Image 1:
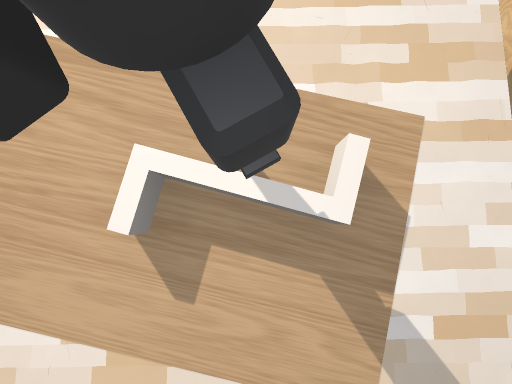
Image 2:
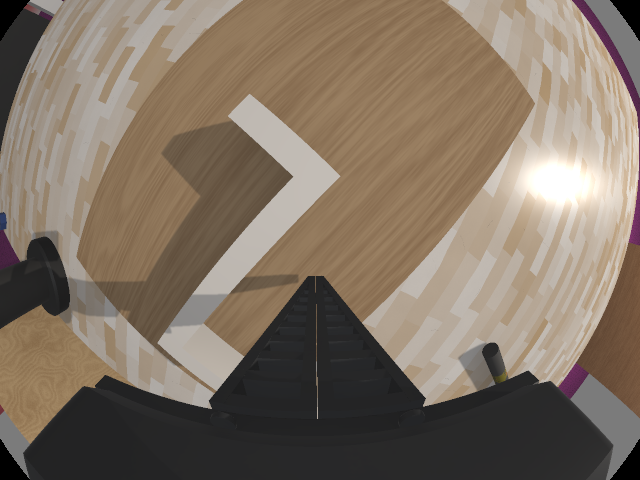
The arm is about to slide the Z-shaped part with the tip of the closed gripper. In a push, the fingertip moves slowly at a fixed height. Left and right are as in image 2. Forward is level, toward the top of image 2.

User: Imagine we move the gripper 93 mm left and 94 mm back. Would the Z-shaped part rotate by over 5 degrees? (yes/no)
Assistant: yes
